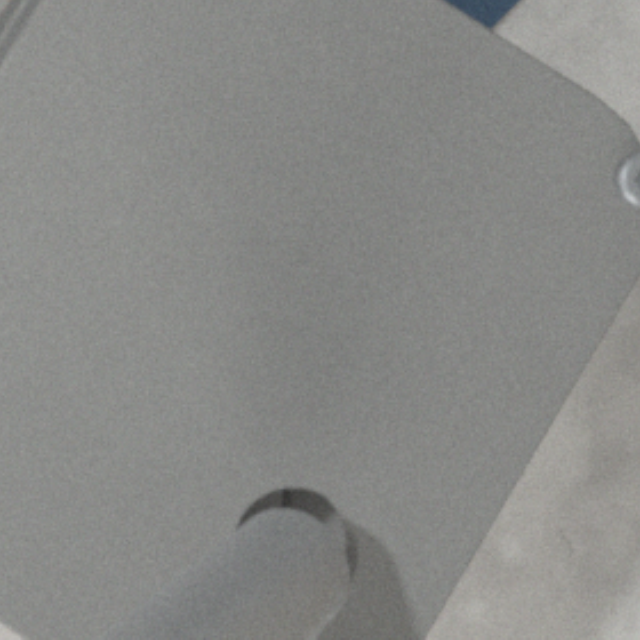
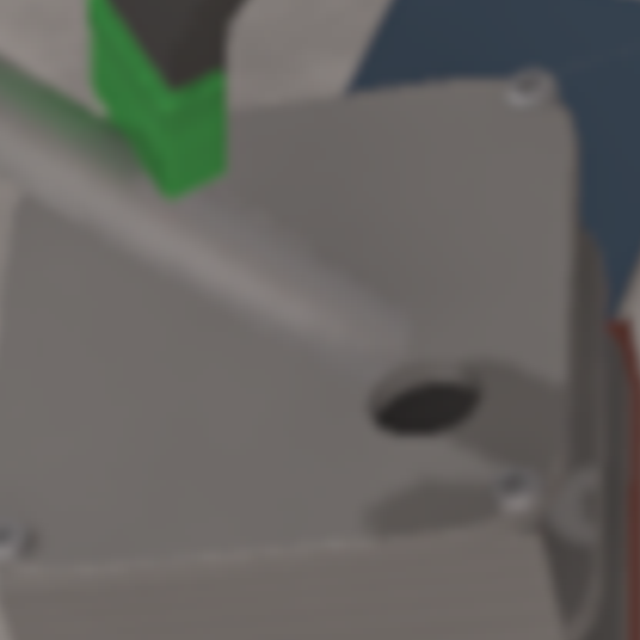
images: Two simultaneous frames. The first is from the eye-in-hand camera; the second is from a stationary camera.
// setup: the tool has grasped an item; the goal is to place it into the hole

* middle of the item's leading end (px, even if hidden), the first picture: (292, 565)
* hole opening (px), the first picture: (294, 551)
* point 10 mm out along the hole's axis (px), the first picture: (327, 580)
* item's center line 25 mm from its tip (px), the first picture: (218, 637)
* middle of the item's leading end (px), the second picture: (375, 342)
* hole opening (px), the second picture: (424, 398)
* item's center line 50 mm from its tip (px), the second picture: (97, 174)
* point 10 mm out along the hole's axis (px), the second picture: (409, 336)
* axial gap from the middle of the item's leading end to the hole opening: 10.2 mm
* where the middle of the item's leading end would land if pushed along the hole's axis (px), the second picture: (391, 405)
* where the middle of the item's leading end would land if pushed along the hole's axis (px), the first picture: (261, 537)
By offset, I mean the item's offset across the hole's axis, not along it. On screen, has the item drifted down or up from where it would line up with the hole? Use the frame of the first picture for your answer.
Up
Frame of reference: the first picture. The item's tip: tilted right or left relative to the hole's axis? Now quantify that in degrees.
right, 33 degrees
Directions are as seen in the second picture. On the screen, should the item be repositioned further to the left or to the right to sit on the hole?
It should be repositioned further to the right.
